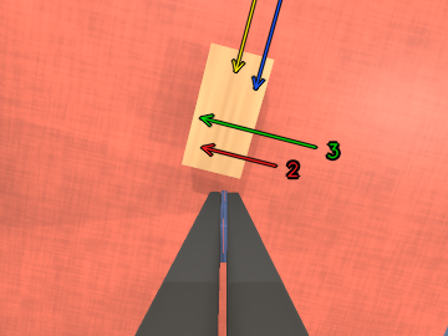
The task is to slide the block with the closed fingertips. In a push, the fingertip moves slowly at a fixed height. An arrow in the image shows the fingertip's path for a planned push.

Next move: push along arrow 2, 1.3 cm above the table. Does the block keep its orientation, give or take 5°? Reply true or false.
false

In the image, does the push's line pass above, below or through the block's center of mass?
Below it

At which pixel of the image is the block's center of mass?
[226, 109]

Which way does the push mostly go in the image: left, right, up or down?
left

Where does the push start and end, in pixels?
From [275, 165] to [202, 147]
